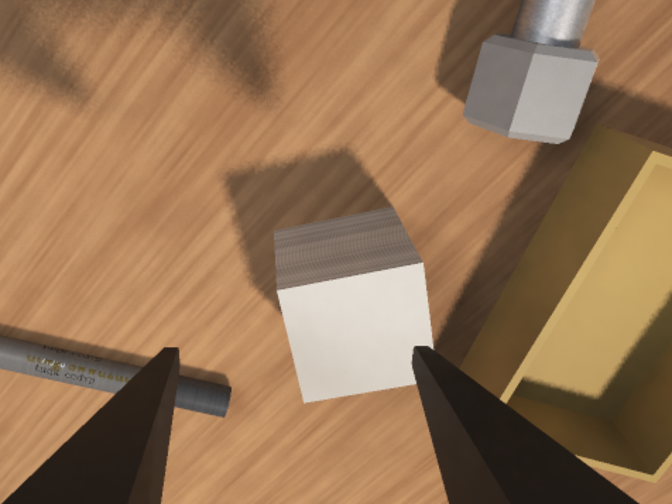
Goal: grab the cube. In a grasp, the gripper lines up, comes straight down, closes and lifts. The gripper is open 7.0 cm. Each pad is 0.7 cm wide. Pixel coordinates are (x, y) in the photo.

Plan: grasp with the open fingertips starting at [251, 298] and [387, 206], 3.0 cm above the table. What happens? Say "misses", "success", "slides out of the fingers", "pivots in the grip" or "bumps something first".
slides out of the fingers
